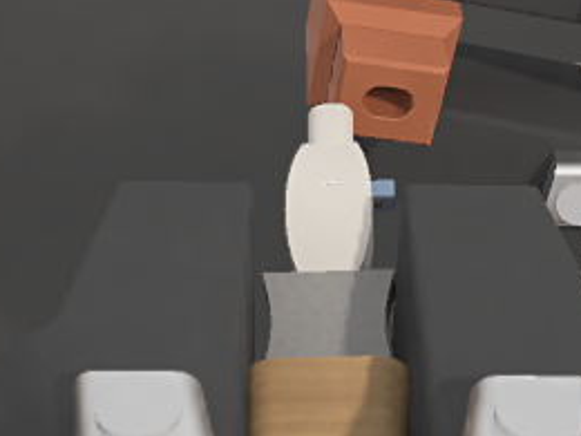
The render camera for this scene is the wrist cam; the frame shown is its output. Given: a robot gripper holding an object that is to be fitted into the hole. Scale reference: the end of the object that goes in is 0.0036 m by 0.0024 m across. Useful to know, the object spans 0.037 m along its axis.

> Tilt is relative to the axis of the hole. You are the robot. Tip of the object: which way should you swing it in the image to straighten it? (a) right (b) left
b
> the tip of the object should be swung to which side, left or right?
left
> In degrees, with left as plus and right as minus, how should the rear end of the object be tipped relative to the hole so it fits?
-2°
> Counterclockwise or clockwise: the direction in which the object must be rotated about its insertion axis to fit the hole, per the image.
clockwise
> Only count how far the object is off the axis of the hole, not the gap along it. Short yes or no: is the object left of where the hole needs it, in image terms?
Yes
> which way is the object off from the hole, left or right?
left
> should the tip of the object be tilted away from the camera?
yes
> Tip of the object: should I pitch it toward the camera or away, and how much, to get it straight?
Away, 11°
